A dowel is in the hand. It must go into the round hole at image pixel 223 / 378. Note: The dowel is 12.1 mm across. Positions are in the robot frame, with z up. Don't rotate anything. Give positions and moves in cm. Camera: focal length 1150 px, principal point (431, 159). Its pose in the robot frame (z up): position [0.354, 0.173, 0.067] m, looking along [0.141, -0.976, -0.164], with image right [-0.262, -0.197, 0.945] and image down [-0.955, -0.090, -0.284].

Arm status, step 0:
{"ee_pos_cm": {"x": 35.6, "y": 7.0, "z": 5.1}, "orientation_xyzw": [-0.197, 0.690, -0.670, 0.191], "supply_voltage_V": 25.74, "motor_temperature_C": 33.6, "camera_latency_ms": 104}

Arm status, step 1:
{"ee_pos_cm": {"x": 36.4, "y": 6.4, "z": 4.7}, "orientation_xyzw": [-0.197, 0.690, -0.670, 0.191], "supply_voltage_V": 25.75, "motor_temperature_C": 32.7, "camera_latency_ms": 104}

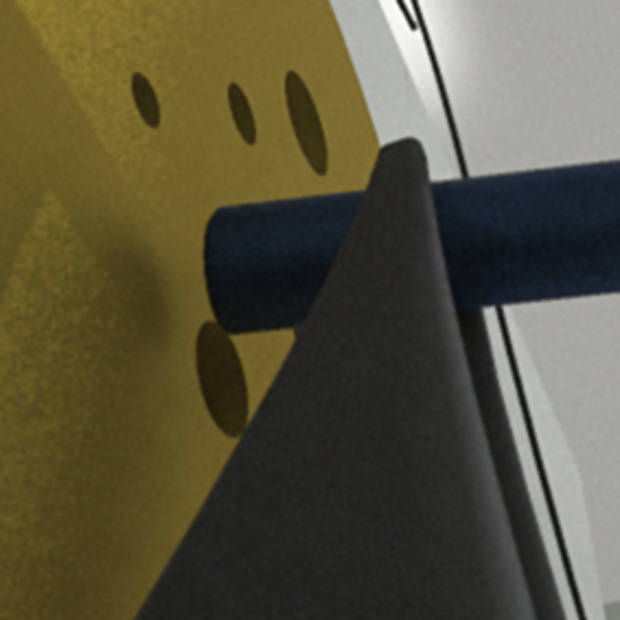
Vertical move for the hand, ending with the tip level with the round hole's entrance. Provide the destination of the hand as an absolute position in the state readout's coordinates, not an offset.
{"x": 36.4, "y": 6.4, "z": 4.0}
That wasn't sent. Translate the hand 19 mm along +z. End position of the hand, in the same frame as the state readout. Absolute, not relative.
{"x": 36.4, "y": 6.4, "z": 6.6}
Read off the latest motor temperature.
32.7 C
